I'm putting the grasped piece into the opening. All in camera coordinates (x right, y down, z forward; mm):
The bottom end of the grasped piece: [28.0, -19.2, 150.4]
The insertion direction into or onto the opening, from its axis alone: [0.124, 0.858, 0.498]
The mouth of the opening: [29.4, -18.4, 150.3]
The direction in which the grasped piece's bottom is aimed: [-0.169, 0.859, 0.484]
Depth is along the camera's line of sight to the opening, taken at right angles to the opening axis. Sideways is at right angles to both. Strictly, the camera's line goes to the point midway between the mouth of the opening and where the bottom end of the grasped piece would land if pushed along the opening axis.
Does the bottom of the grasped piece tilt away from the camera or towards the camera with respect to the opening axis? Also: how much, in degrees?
towards, 3°

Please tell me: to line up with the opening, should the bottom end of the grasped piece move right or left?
right

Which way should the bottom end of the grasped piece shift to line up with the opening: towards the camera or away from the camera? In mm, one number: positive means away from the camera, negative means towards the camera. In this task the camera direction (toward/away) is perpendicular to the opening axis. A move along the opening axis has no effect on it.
-0.3

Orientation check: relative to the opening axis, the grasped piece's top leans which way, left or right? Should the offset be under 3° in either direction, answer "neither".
right
